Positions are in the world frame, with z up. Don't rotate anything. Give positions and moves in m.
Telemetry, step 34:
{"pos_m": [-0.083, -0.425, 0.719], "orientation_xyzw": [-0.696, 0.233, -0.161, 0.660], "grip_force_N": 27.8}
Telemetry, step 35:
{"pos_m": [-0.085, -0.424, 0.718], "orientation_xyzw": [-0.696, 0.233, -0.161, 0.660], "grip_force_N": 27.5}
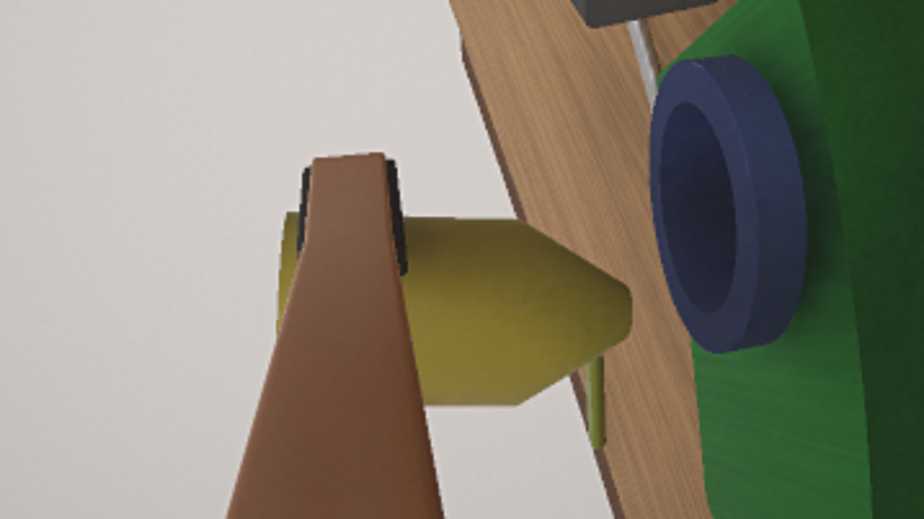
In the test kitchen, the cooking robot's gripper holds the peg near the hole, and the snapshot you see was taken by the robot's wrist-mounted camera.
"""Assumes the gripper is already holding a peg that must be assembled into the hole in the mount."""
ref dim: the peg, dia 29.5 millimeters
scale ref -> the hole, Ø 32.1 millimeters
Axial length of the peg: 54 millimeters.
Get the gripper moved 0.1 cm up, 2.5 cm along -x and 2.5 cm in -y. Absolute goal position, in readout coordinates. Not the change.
[-0.110, -0.449, 0.719]
